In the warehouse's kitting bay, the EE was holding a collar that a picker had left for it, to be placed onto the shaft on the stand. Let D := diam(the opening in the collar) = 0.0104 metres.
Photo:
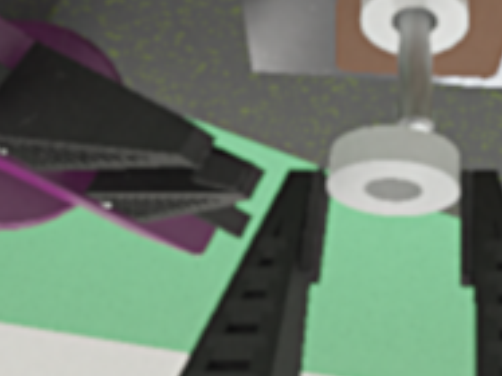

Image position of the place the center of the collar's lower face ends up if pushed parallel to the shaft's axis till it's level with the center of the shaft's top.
(396, 123)
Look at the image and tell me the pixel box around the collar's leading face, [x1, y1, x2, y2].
[332, 124, 459, 182]
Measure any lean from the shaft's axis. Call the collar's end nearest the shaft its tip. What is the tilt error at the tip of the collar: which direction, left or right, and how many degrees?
Right, 2°
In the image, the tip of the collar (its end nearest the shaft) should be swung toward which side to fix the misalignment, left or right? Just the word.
left
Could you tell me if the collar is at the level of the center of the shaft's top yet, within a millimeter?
No
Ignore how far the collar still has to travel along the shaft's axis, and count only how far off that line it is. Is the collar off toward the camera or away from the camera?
toward the camera
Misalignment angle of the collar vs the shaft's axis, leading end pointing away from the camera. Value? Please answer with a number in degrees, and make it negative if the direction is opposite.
-2
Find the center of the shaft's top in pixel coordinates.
(414, 131)
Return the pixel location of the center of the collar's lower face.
(395, 155)
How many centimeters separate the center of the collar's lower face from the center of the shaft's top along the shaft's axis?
0.67 cm
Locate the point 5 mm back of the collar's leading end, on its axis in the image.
(393, 182)
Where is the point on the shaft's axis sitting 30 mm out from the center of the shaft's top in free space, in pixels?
(414, 296)
